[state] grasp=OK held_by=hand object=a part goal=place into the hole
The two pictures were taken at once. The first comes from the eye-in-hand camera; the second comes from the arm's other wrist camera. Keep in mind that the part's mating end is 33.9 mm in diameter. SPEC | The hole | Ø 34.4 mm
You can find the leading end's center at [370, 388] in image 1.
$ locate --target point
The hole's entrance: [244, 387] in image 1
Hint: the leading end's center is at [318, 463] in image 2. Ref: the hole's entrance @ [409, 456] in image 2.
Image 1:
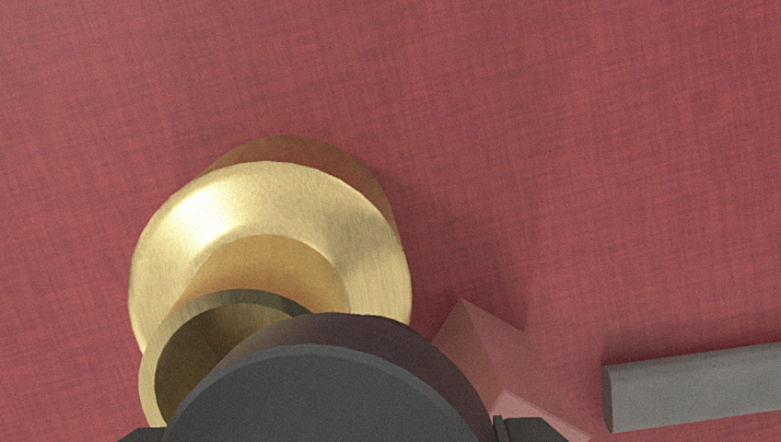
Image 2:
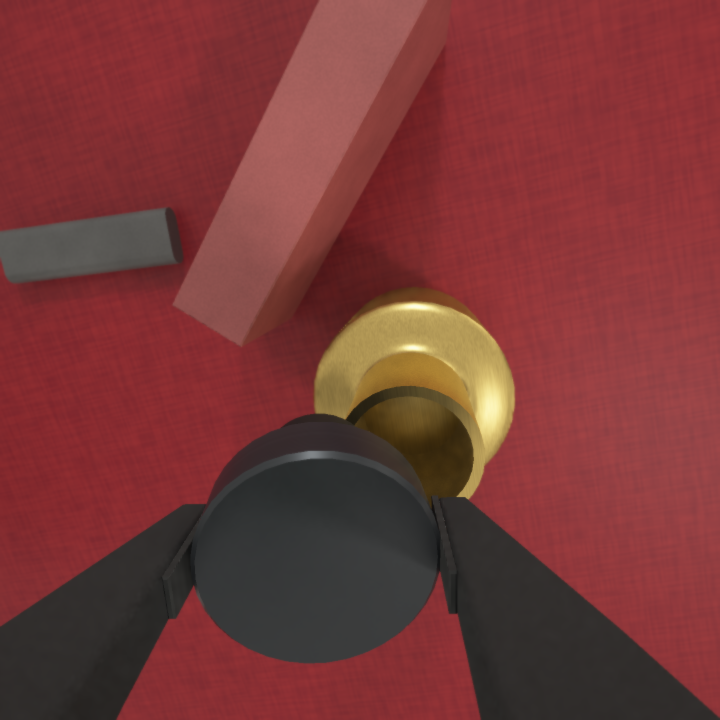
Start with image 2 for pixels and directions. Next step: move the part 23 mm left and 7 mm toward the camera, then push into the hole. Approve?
Not yet. That move goes the wrong way. Tilt the part's rear end 12 degrees left, pivoting on its leading end. Move the part 23 mm right and 7 mm toward the camera. Then guide it straight in.
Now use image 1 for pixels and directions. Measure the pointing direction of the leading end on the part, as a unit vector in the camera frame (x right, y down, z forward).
[0.14, -0.18, 0.97]
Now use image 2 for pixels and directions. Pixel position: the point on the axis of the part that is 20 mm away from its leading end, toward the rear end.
[318, 505]
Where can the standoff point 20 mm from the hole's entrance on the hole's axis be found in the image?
[407, 493]
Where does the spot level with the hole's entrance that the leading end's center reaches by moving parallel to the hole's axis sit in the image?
[321, 456]
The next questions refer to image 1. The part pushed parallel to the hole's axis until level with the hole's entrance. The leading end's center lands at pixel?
[370, 377]
